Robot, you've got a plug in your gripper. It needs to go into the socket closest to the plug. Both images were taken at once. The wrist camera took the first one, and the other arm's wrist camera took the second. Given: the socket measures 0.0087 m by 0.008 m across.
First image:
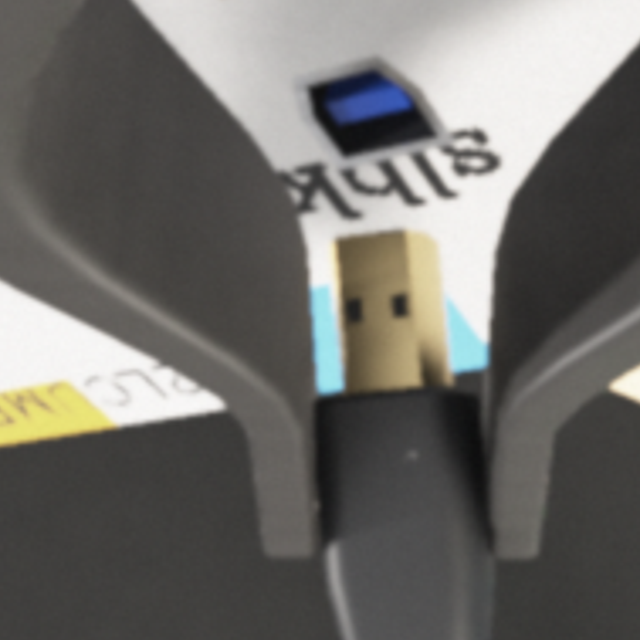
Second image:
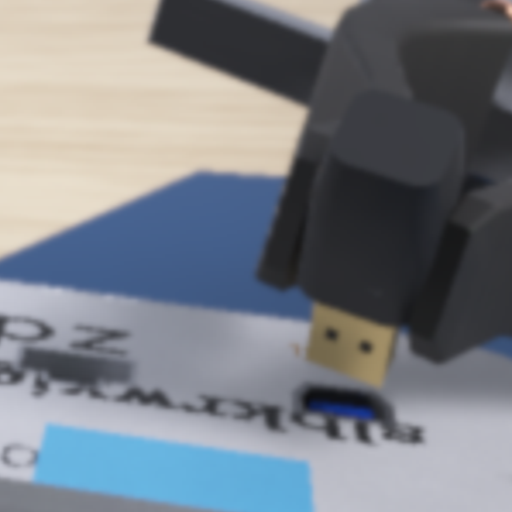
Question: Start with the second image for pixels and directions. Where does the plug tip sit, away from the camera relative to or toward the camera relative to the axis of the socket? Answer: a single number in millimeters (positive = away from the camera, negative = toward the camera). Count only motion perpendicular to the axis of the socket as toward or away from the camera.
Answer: -5.2
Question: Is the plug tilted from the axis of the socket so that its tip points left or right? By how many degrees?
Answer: left, 2°
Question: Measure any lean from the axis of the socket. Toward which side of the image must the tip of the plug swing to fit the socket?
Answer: Right
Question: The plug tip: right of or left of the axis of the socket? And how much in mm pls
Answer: right, 0.3 mm
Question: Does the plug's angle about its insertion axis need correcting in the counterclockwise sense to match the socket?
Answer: Yes.
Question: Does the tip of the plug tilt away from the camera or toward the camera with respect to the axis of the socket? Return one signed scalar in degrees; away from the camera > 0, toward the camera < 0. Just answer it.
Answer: 32
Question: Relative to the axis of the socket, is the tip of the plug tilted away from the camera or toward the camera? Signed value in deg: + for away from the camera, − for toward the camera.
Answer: 32
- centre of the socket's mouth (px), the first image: [366, 113]
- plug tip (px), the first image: [380, 238]
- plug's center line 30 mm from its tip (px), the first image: [417, 625]
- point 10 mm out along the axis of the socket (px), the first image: [343, 216]
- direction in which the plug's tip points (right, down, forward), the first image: [-0.09, -0.99, -0.08]
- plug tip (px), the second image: [353, 350]
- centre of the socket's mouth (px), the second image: [342, 403]
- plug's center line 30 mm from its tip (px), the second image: [393, 150]
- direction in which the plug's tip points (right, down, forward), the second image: [0.07, 0.71, 0.70]
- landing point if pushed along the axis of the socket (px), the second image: [343, 420]
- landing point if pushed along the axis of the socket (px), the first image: [396, 158]
